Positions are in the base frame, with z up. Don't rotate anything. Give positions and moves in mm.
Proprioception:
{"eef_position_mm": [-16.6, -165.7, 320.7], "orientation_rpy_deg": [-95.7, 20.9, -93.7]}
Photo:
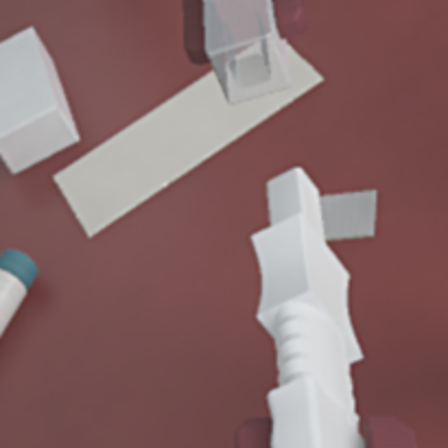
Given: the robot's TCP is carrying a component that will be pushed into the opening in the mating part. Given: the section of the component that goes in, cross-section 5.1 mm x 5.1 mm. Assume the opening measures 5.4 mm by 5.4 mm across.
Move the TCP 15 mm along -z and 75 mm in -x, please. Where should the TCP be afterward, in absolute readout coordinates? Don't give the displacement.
[-91.6, -165.7, 305.7]
